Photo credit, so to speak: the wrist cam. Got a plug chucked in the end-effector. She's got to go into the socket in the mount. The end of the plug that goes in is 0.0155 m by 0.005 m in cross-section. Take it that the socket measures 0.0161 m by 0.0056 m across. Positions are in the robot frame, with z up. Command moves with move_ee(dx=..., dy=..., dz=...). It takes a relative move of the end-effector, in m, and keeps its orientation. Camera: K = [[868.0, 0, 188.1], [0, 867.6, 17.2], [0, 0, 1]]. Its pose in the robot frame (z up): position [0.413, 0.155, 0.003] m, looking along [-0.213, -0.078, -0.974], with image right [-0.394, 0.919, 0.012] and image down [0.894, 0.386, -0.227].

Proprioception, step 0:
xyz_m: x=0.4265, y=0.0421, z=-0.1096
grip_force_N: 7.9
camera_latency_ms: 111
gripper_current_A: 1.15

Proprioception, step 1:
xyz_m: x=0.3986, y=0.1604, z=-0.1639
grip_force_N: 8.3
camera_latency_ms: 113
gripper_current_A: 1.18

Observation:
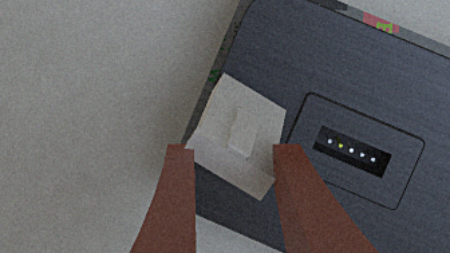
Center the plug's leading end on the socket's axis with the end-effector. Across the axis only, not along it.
move_ee(dx=0.0018, dy=0.0246, dz=-0.0005)
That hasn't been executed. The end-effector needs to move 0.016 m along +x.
move_ee(dx=0.0160, dy=0.0000, dz=0.0000)
